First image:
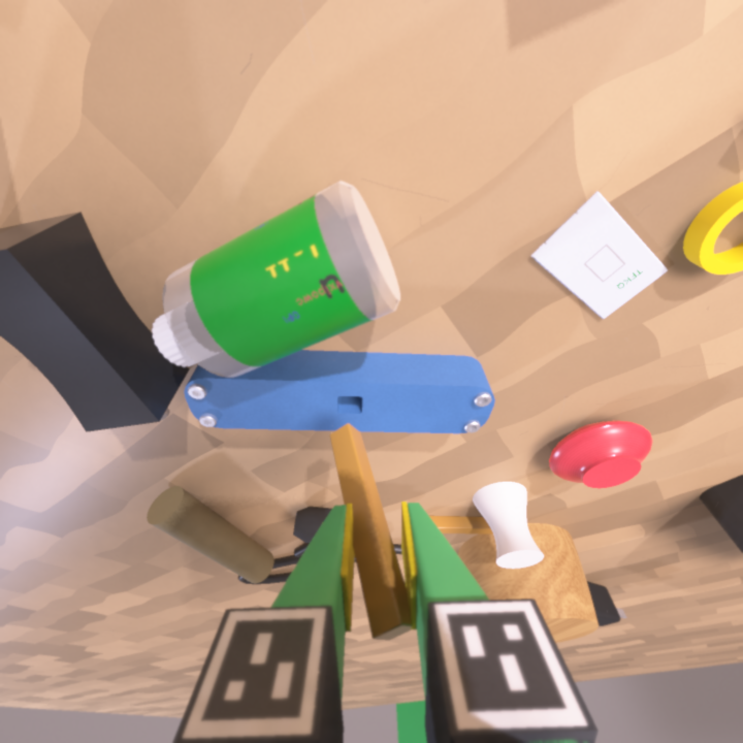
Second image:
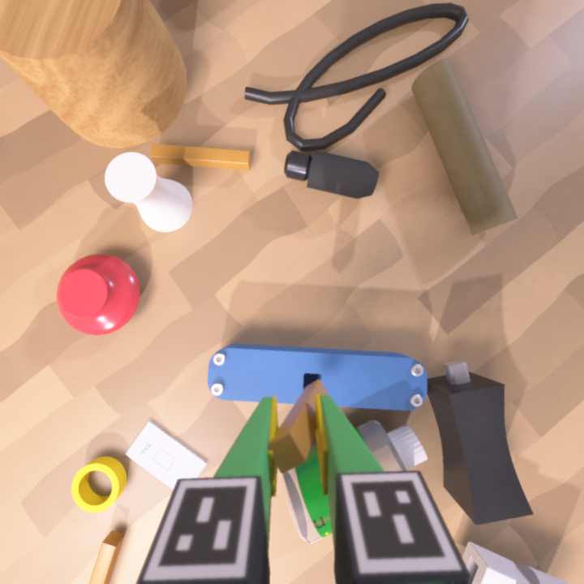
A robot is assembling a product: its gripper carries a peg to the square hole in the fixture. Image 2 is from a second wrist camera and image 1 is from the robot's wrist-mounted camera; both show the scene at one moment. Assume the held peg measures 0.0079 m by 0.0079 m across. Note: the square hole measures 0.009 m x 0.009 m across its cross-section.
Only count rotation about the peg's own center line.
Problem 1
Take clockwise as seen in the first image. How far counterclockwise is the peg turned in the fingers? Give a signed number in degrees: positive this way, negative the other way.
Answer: 30.7
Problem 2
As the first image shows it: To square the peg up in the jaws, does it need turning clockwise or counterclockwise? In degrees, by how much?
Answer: 30.7 degrees clockwise
